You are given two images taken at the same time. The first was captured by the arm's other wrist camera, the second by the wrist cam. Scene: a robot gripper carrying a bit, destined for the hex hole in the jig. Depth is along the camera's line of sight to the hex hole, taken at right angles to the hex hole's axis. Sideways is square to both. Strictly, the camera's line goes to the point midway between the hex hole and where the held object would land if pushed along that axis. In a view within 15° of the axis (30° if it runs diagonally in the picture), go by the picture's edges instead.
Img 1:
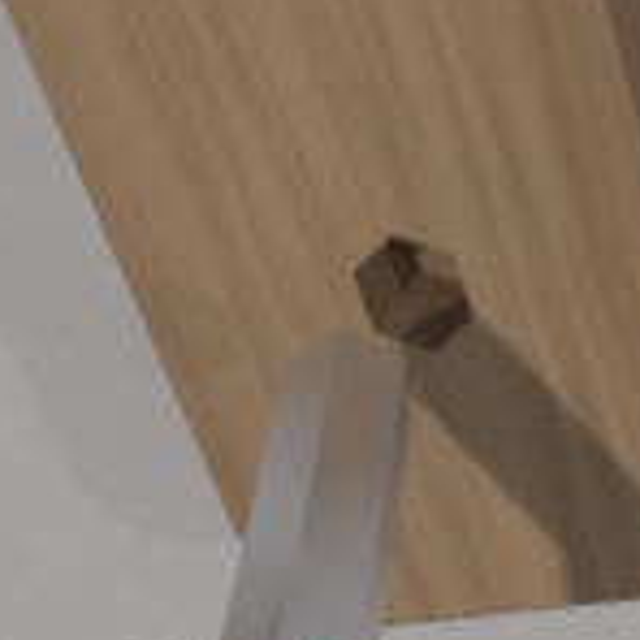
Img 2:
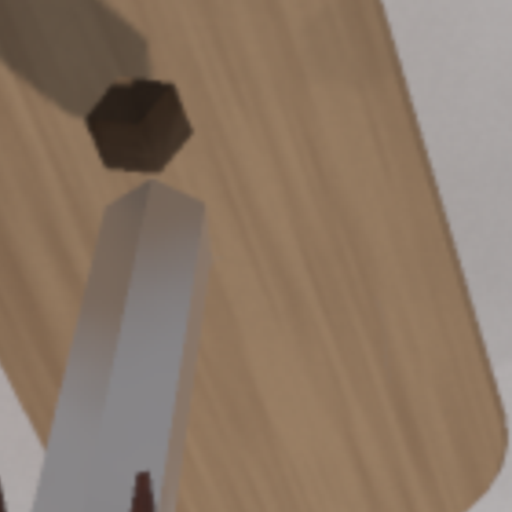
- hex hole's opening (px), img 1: (413, 295)
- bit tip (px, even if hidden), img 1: (350, 386)
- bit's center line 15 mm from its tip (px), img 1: (330, 494)
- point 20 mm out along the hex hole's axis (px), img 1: (322, 420)
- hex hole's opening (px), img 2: (139, 126)
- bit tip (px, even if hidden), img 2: (159, 228)
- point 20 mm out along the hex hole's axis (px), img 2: (179, 224)
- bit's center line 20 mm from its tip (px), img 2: (135, 353)
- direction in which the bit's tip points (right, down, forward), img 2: [-0.01, -0.65, 0.76]
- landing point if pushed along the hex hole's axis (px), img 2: (126, 143)
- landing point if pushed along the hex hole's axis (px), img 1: (428, 279)
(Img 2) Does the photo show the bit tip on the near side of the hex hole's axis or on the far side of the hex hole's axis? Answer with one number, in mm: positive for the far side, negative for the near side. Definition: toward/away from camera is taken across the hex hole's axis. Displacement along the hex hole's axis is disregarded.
+1
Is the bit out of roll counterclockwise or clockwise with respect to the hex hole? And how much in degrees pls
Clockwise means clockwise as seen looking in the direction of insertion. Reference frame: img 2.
14.0° clockwise
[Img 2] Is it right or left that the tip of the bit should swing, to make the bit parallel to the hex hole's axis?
left
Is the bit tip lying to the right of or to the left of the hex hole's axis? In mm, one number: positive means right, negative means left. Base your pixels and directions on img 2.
-2
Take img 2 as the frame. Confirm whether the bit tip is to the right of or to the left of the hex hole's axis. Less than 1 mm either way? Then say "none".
left
